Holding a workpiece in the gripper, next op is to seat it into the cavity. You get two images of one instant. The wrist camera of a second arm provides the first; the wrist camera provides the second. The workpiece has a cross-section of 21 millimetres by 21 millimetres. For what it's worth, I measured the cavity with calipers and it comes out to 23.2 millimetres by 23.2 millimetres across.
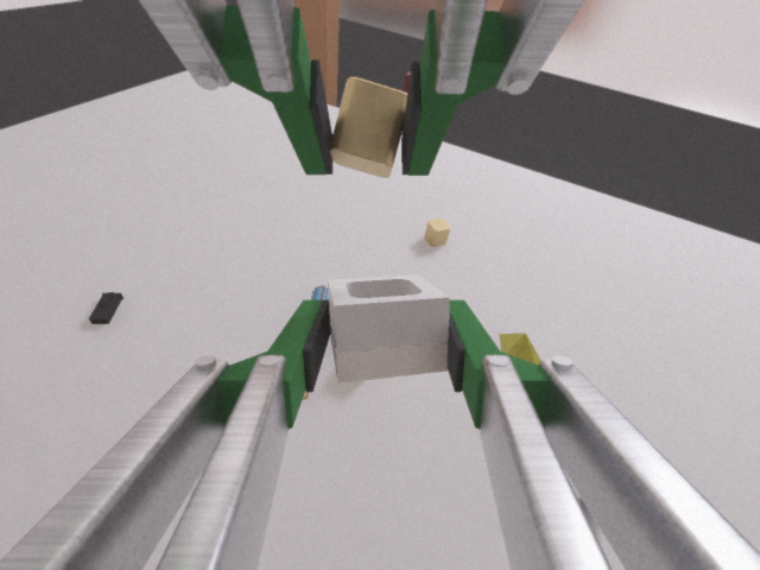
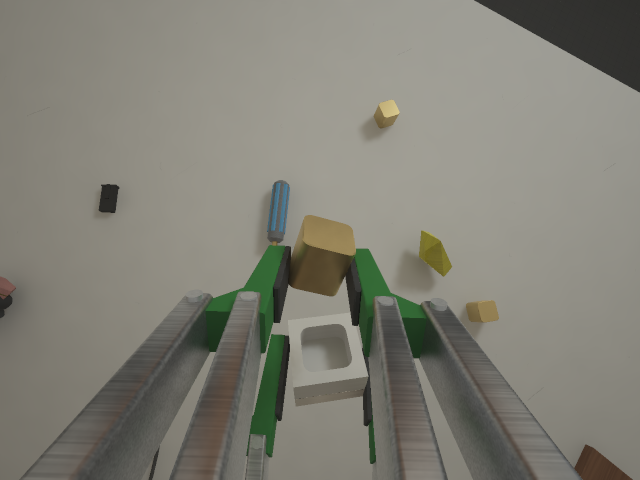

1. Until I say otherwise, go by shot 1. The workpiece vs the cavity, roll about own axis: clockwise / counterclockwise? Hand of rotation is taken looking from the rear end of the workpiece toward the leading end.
clockwise
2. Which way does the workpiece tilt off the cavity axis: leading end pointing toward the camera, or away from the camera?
toward
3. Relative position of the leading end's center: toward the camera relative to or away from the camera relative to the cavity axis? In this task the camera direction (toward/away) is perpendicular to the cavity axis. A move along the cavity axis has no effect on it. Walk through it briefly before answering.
Shot 1: leading end at (360, 165), cavity at (382, 287)
Shot 2: leading end at (312, 275), cavity at (325, 346)
Let g be the gap along the axis, d the offset away from shot 1's camera, and s the offset to the right in shot 1
s ≈ -6.1 mm
In shot 1 it looks 41.4 mm out along the axis: 0.97 g + 0.24 d + 0.01 s = 41.4
In shot 2 it looks 28.3 mm out along the axis: 0.46 g + 0.89 d + 0.02 s = 28.3
Solving: g = 40.0 mm, d = 11.3 mm
Final answer: away
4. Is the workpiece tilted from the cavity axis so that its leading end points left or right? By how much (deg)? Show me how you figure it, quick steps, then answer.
Leading end at (360, 165)
20 mm back along its center line: (376, 106)
If it were straight, that would be at (358, 101)
The difference has a component of 17.5 px right
At about 3.04 px/mm, that's 17.5 / 3.04 = 5.8 mm
Its rear end leans asin(5.8 / 20) = 17° that way, so its leading end points left
Final answer: left, 17 degrees
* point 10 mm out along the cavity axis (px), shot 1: (381, 257)
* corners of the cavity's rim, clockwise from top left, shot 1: (344, 282), (407, 278), (426, 293), (351, 299)
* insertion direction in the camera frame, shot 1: [0.02, 0.97, 0.22]
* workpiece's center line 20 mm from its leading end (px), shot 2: (327, 239)
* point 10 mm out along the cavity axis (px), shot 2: (325, 335)
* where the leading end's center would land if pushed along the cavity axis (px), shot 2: (313, 325)
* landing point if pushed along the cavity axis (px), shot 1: (364, 280)
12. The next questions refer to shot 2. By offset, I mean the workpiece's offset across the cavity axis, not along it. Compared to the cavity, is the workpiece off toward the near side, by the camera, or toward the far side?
Toward the far side, 11.4 mm.
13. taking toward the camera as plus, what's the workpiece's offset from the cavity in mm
-11.4 mm
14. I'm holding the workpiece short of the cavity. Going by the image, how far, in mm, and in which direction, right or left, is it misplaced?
5.9 mm, left
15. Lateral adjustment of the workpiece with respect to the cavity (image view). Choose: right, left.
Right
